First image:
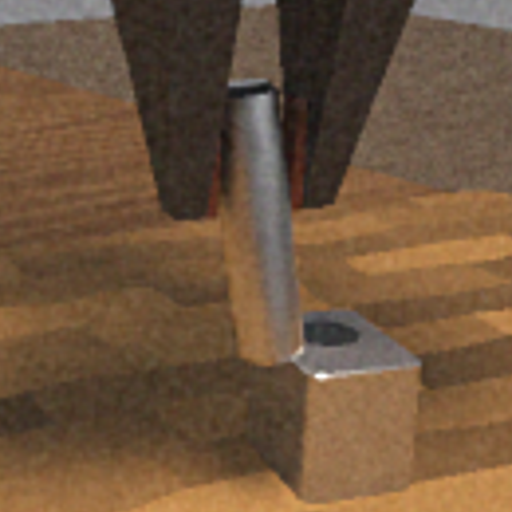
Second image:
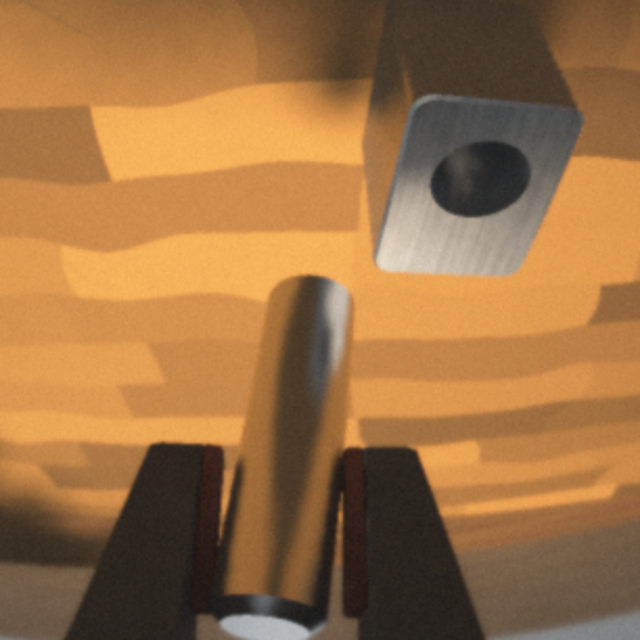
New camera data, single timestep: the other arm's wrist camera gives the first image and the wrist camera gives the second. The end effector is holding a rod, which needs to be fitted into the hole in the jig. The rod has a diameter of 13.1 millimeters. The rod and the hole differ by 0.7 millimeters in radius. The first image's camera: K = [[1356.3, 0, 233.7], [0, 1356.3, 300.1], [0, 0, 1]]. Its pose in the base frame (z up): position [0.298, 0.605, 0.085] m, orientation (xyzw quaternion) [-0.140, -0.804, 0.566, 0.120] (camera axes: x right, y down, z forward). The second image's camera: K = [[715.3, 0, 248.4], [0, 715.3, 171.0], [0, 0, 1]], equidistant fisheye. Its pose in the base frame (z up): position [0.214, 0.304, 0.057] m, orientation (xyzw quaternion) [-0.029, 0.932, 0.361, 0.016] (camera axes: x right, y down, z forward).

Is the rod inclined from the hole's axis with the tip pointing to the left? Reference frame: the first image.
no
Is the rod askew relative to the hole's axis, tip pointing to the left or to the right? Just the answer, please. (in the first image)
right
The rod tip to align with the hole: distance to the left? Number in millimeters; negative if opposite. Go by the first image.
-10.6
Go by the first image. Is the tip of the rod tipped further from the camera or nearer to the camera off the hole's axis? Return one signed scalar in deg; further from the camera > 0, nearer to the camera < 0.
-3
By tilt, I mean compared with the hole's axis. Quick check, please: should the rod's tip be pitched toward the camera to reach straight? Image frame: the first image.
No
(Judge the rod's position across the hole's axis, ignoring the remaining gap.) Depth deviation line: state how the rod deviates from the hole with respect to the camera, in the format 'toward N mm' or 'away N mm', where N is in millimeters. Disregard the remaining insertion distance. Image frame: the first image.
toward 28.1 mm
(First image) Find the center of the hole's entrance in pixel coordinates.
(326, 333)
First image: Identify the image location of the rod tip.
(270, 357)
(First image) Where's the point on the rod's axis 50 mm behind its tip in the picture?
(242, 89)
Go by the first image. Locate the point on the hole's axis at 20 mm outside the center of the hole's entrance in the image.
(331, 241)
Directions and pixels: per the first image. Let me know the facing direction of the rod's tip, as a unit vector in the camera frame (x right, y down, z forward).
[0.11, 0.96, 0.27]
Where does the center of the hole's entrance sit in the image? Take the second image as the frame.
(481, 181)
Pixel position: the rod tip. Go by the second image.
(312, 298)
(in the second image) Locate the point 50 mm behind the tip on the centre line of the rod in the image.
(266, 621)
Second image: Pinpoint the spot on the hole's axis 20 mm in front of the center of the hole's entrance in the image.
(509, 295)
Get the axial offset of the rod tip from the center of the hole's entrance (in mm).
5.2 mm
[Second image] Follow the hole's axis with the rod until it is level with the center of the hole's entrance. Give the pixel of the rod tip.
(311, 271)
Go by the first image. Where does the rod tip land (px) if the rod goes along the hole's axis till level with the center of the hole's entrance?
(269, 383)
